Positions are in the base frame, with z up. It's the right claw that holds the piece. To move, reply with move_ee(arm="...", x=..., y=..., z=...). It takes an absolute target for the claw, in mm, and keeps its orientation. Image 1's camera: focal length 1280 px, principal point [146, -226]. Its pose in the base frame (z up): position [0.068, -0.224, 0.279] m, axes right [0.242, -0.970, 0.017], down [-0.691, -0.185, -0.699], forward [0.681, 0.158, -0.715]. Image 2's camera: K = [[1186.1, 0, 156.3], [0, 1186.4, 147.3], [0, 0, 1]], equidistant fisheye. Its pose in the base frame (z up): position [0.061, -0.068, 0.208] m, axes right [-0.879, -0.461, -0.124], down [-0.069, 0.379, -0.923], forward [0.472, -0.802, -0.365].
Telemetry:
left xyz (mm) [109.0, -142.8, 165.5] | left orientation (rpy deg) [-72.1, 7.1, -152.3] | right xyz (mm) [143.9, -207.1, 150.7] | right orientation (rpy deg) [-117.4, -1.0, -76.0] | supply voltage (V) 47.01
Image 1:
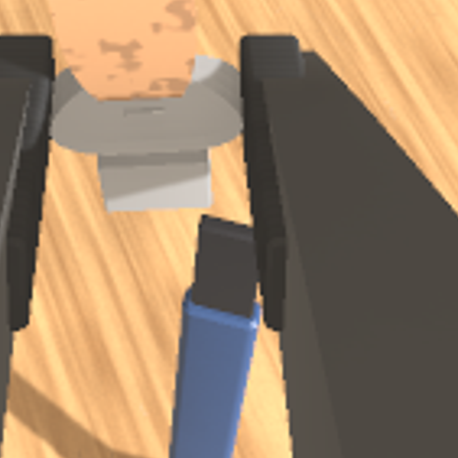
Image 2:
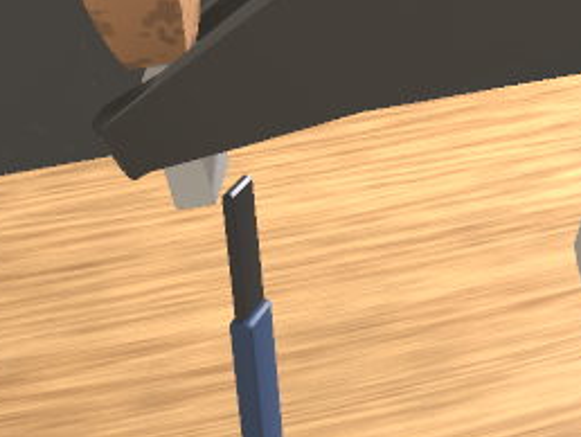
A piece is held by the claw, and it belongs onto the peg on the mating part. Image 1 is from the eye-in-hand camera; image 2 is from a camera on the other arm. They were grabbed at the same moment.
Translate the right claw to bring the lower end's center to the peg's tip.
move_ee(arm="right", x=143.1, y=-216.4, z=147.0)
